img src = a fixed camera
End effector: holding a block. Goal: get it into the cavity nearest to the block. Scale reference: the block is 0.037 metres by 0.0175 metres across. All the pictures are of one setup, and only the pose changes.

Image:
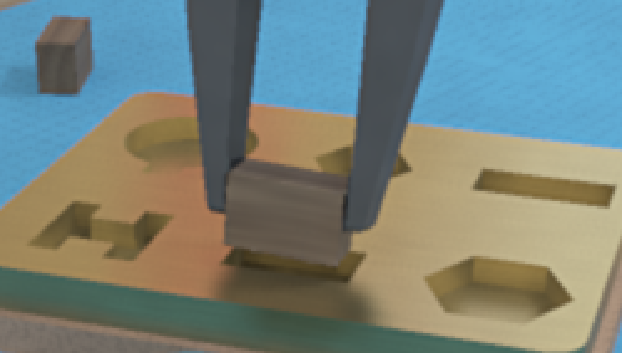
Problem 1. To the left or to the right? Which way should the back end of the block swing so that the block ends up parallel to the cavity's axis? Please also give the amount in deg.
5 degrees left

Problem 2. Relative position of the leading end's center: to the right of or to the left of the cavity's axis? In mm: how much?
2 mm left

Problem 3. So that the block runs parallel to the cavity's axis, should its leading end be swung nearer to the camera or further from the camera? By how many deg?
5 degrees further

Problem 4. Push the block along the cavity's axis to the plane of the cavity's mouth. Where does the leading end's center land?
[287, 259]

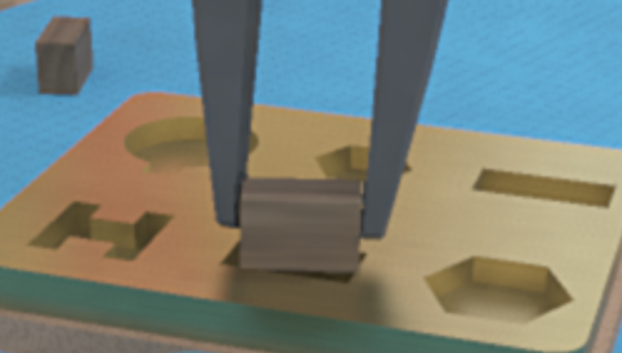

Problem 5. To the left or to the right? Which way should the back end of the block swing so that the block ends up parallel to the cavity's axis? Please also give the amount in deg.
0 degrees

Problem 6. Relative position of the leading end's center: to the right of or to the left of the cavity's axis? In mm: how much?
2 mm right

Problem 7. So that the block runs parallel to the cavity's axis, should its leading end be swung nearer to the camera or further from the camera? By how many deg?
0 degrees

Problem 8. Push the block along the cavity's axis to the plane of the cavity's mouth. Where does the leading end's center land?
[300, 259]

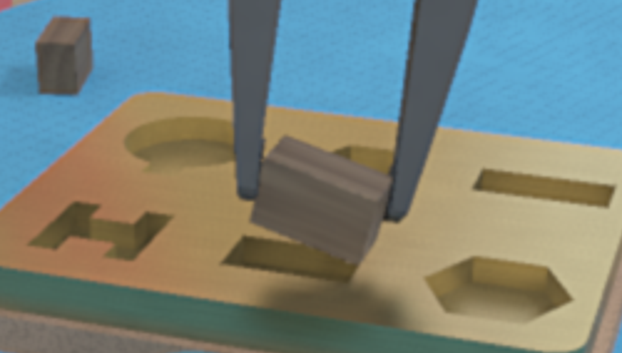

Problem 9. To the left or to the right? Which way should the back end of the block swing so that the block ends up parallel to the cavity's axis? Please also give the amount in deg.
12 degrees left

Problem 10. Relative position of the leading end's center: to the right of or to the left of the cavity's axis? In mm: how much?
6 mm right

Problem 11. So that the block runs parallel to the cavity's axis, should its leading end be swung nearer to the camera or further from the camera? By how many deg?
7 degrees nearer

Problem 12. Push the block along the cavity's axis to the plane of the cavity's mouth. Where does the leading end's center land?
[312, 263]

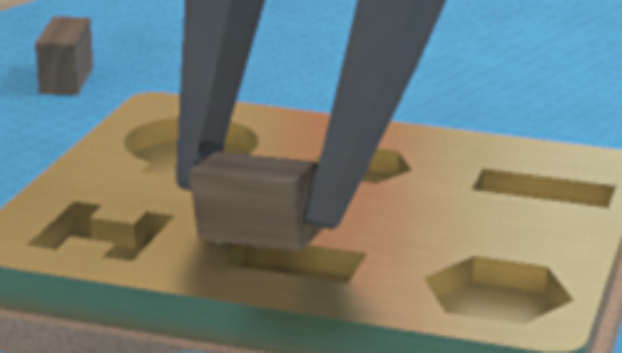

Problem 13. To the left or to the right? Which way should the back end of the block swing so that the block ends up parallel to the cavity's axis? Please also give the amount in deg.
6 degrees right

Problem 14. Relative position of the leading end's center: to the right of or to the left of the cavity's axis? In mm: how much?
11 mm left

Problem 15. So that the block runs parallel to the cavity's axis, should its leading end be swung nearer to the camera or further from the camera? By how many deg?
2 degrees further

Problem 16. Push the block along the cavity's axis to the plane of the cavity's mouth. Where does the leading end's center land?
[260, 241]

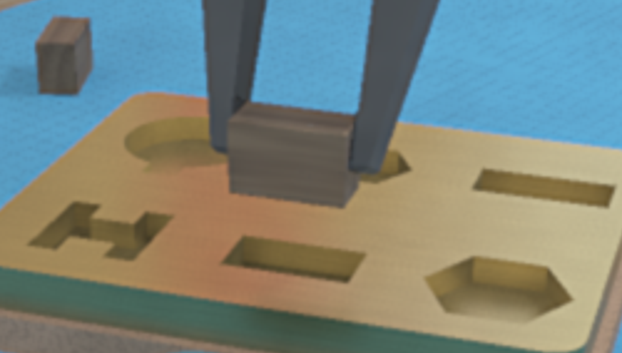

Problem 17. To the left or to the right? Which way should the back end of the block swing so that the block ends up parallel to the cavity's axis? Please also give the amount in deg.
0 degrees

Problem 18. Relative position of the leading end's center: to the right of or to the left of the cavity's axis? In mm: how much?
0 mm

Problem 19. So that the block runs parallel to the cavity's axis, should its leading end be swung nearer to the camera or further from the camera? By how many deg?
0 degrees

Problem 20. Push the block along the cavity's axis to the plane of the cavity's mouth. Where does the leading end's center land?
[294, 258]

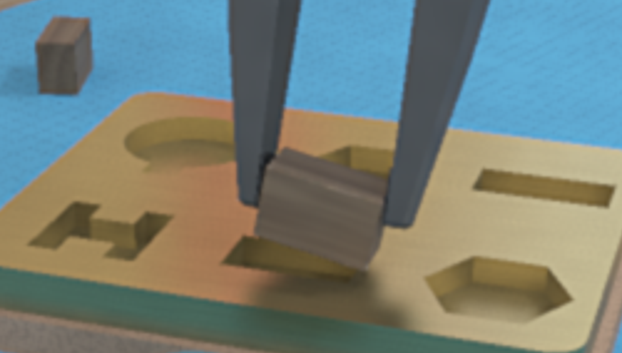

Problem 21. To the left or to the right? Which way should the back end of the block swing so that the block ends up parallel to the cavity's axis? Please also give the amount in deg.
10 degrees left

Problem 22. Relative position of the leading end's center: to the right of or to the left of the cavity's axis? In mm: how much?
7 mm right

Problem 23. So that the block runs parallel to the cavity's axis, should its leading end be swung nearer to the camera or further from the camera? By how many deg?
3 degrees nearer

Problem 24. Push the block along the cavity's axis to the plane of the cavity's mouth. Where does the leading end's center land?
[316, 262]

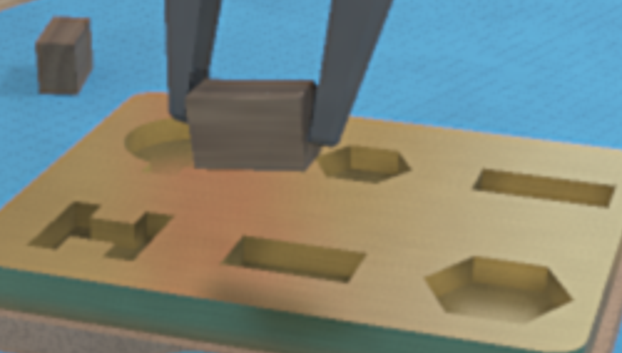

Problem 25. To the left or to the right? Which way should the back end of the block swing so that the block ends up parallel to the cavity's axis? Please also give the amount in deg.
6 degrees right

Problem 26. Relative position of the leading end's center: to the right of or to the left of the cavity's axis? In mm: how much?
11 mm left

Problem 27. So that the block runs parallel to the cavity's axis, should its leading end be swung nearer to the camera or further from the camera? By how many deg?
2 degrees further

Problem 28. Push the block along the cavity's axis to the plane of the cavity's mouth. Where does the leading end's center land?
[259, 235]

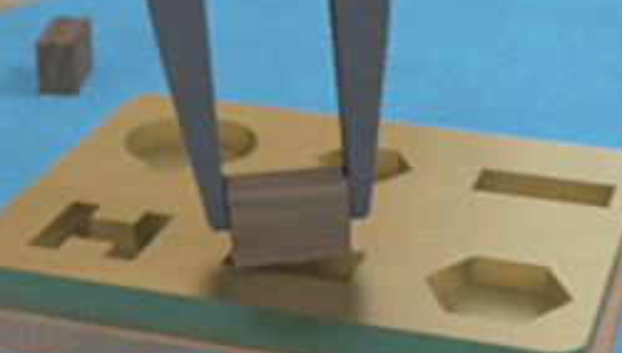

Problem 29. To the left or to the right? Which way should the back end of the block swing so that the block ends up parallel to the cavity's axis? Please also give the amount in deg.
4 degrees right

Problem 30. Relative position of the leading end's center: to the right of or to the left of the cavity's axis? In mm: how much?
1 mm left

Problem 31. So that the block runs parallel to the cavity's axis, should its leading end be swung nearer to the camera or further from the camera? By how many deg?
2 degrees nearer

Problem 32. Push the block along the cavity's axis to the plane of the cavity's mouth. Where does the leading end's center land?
[290, 255]
